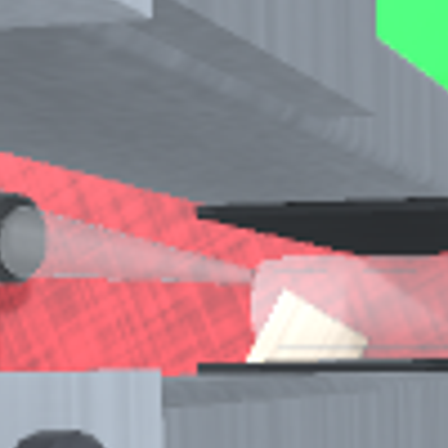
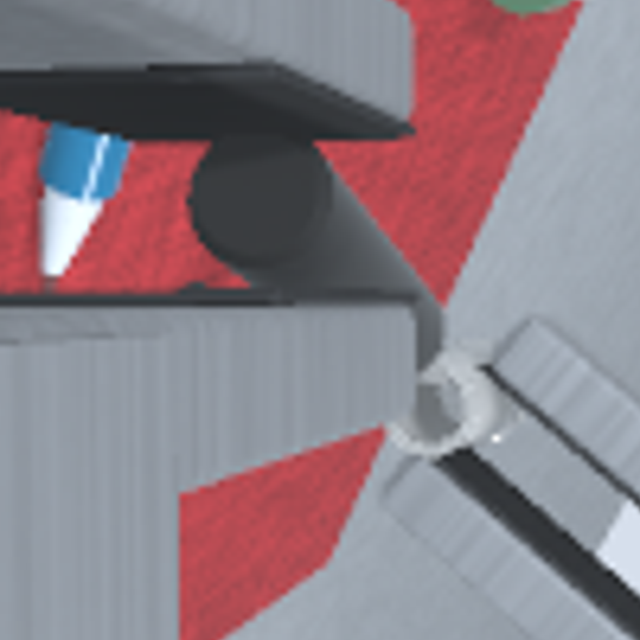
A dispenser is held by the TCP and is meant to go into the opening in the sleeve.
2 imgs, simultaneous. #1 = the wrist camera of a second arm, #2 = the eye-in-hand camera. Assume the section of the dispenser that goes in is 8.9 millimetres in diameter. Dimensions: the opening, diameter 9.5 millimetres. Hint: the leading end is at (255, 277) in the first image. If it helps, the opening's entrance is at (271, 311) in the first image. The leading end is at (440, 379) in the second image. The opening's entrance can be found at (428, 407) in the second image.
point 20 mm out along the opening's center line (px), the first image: (116, 314)
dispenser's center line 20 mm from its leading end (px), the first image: (113, 255)
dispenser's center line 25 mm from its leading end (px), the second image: (406, 344)
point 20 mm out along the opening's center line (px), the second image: (395, 417)
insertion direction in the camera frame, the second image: [0.18, -0.01, 0.98]
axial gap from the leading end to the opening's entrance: 2 mm
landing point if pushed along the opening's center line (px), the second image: (444, 378)
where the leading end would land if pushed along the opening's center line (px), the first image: (273, 277)
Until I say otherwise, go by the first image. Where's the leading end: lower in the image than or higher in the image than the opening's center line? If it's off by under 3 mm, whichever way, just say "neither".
higher
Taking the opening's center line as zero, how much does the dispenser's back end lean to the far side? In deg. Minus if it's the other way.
7.1
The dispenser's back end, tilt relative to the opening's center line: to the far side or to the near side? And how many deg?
7.1° to the far side
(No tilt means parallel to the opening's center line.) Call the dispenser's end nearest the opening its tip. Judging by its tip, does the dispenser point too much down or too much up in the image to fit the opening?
down
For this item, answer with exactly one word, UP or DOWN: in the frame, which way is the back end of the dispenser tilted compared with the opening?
UP
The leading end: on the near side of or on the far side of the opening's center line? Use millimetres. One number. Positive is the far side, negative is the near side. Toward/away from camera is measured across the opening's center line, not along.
1
